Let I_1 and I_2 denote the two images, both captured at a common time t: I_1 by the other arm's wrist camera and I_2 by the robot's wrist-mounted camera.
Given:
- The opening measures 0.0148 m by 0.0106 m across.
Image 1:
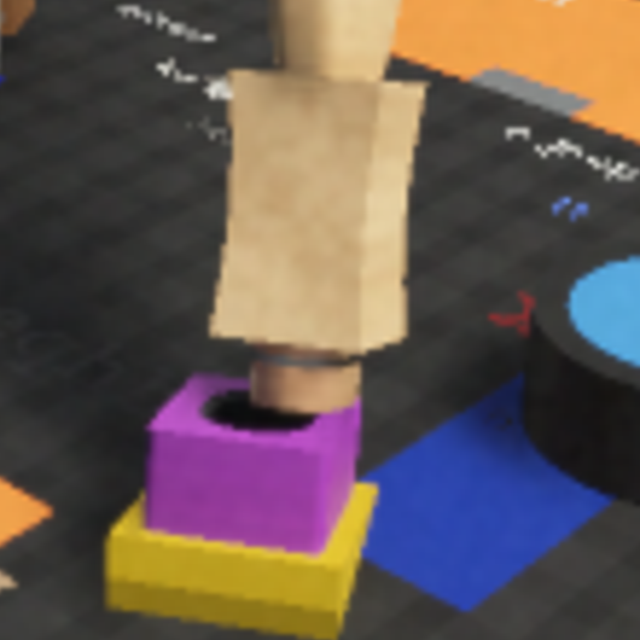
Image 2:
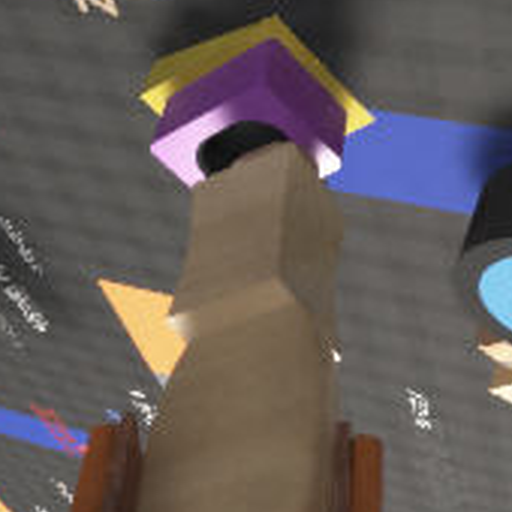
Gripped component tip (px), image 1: (303, 401)
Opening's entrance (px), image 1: (260, 410)
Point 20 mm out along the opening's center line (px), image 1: (275, 227)
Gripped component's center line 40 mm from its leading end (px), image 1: (334, 25)
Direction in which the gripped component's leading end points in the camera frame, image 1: [-0.08, 0.99, 0.15]
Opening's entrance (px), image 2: (244, 156)
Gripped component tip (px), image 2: (273, 172)
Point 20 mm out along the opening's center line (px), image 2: (221, 254)
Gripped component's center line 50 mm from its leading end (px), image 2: (242, 433)
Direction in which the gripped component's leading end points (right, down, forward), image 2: [0.08, -0.63, 0.77]
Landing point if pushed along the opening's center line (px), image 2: (274, 167)
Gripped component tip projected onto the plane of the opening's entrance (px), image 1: (303, 410)
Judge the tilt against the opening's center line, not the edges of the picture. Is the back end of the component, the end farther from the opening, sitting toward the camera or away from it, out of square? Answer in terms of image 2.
Toward the camera
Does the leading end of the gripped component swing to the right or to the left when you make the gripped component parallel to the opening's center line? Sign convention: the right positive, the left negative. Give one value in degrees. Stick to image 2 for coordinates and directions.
3
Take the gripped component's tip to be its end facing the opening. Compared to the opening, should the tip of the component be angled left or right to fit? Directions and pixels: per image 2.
Right.
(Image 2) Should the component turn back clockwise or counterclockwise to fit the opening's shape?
counterclockwise
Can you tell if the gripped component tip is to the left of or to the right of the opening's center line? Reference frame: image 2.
Right
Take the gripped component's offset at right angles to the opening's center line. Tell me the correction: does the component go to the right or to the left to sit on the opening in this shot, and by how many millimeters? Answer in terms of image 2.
To the left, 4.8 millimeters
